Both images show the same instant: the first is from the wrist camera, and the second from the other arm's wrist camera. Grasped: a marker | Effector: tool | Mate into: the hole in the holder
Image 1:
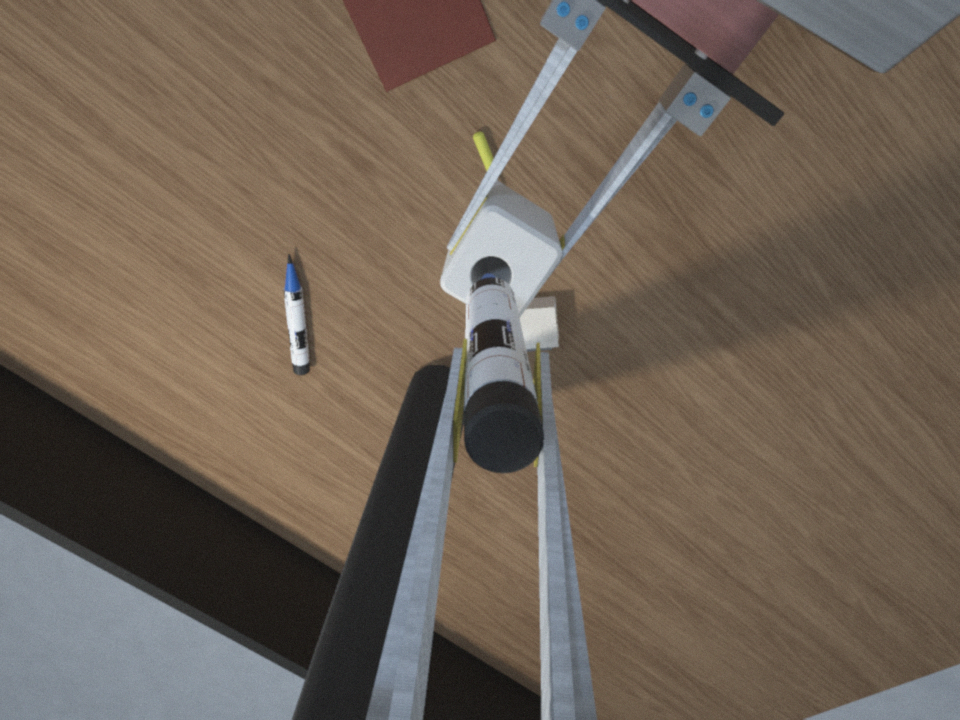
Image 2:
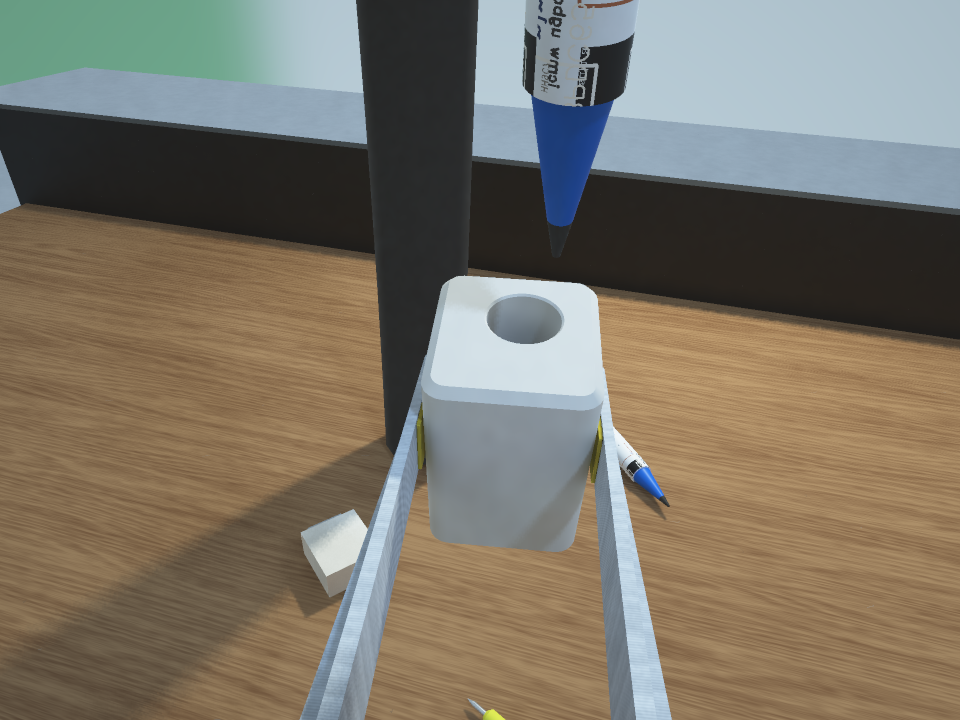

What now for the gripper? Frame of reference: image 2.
Tilt the marker's tail end 4 degrees further from the camera, pivoting on its leading end. Move the marker 0.006 m to the left and 0.007 m further from the camera. Then guide it straight in.
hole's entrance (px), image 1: (491, 276)
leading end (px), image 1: (488, 273)
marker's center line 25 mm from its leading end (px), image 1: (490, 292)
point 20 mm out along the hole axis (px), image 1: (490, 292)
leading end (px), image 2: (556, 255)
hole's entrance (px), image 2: (524, 317)
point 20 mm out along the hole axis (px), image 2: (530, 244)
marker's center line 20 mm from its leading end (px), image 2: (565, 165)
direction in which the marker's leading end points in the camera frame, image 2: [0.00, 0.69, 0.73]
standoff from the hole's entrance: 0.022 m
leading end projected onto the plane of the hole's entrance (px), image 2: (546, 338)
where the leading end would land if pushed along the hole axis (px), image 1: (489, 256)

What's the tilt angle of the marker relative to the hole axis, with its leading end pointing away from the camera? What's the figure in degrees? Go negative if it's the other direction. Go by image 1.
3
